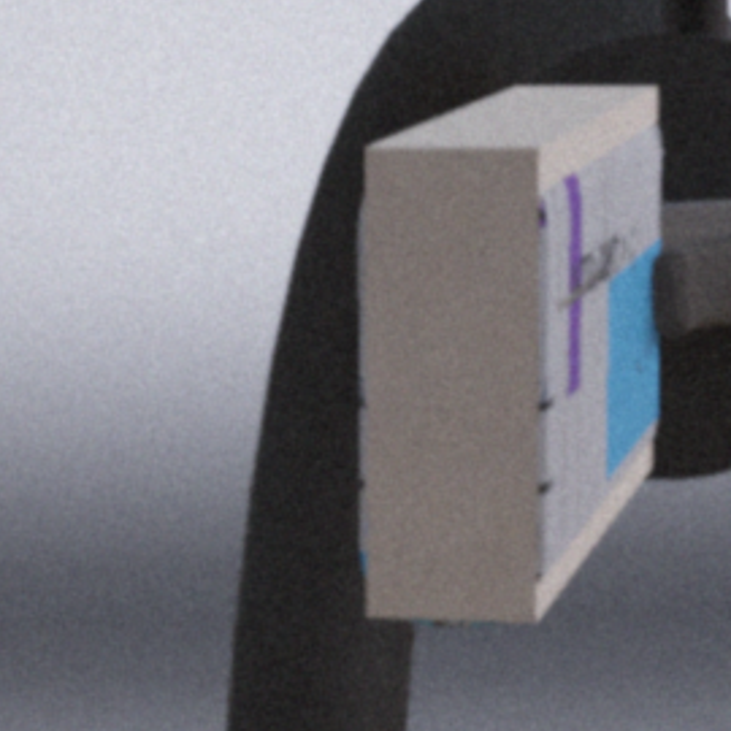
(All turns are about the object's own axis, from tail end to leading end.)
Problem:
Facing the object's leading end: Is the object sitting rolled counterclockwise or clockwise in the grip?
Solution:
Clockwise

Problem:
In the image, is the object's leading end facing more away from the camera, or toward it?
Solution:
Toward

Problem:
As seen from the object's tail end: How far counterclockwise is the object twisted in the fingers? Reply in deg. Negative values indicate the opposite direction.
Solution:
4
